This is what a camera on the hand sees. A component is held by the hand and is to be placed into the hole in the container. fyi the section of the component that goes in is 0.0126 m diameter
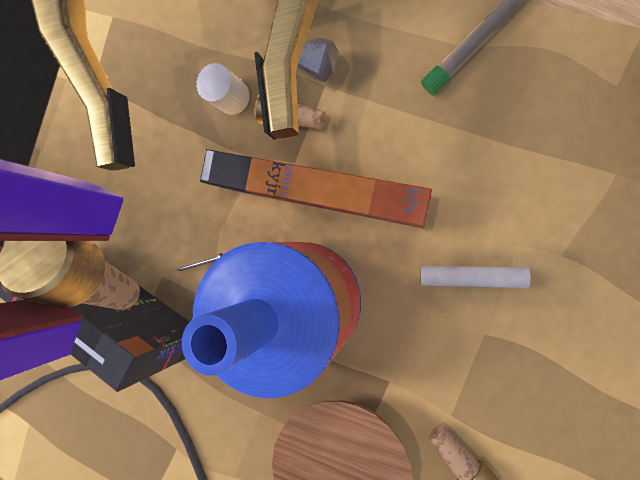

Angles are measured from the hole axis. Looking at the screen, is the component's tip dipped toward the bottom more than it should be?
Yes
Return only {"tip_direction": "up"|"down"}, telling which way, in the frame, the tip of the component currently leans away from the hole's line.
{"tip_direction": "down"}
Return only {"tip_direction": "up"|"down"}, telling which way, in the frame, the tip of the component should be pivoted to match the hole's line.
{"tip_direction": "up"}
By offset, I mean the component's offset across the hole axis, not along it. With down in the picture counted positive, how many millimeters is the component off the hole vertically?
-22.7 mm
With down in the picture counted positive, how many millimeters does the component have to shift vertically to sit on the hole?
22.7 mm
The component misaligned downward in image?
No
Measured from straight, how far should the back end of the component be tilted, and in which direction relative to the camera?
14.8°, away from the camera
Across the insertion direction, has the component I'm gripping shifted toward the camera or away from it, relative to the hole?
It has shifted away from the camera.
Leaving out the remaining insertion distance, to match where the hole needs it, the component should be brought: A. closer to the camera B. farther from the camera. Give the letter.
A
